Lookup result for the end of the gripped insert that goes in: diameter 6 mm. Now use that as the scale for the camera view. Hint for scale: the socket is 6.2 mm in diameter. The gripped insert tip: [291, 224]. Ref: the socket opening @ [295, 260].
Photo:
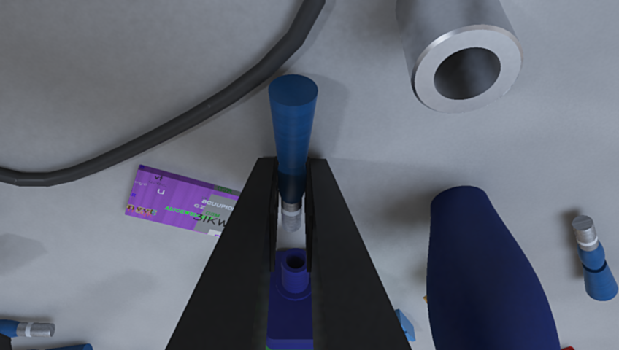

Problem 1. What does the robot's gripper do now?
Move the gripped insert 1.4 mm right and 5.6 mm to the near side. Then slide it straight in.
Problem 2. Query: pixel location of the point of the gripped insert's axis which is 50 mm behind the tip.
[293, 94]
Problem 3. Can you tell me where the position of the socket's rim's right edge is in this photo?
[305, 260]
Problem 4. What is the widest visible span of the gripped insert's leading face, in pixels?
20 px
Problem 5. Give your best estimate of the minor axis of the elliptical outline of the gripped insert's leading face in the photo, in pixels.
16 px
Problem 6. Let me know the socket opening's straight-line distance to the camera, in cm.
15.4 cm
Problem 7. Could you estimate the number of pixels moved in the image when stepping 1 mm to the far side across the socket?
2.8
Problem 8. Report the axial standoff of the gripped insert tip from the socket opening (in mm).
11.4 mm
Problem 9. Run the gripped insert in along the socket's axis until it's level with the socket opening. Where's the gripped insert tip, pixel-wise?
[291, 244]
